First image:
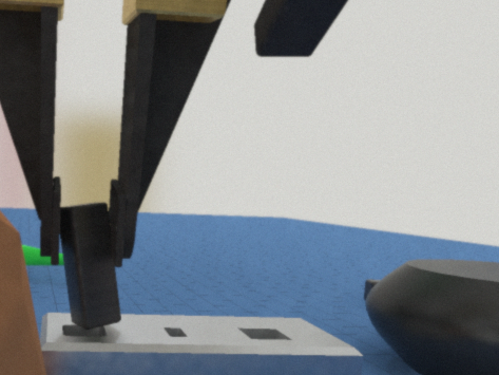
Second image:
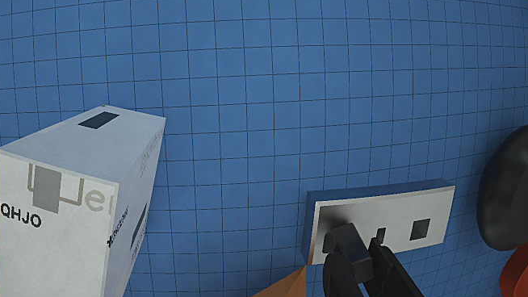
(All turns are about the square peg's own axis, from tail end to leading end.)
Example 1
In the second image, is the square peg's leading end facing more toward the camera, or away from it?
away
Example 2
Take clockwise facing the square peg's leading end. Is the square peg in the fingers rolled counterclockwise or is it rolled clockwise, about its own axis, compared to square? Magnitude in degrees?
19° clockwise
